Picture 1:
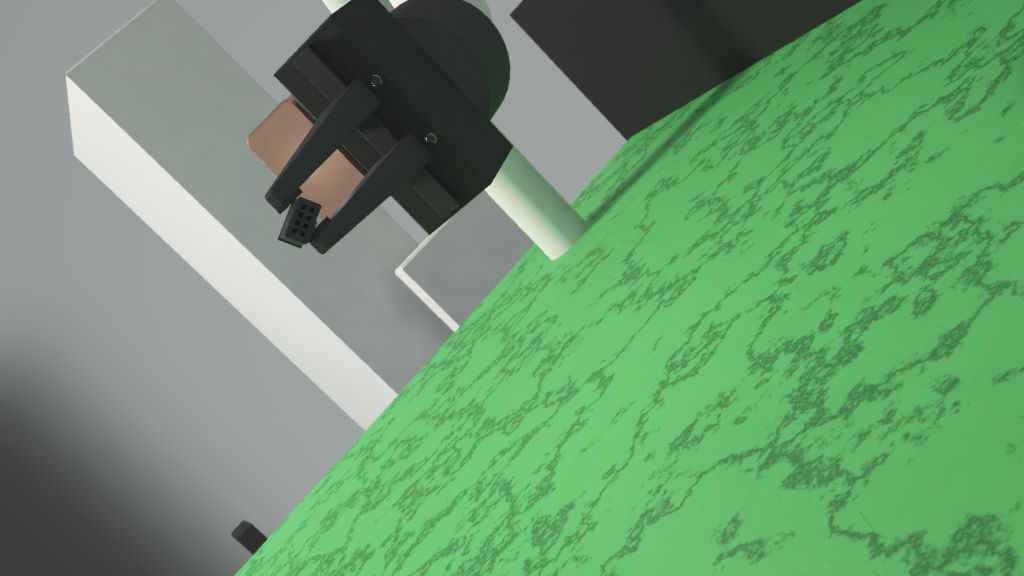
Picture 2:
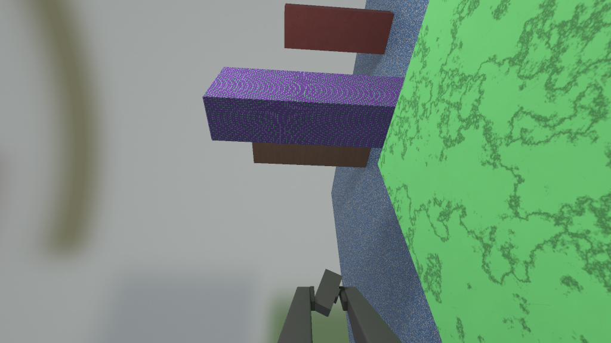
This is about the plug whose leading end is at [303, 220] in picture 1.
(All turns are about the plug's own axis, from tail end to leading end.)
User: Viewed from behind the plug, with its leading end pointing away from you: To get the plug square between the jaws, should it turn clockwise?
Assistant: no
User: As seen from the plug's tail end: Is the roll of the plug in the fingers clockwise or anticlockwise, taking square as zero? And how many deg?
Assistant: 24 degrees clockwise
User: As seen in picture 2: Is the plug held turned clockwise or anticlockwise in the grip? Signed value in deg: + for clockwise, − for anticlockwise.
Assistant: 24
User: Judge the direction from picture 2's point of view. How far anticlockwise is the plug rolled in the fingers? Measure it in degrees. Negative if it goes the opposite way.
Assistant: -24
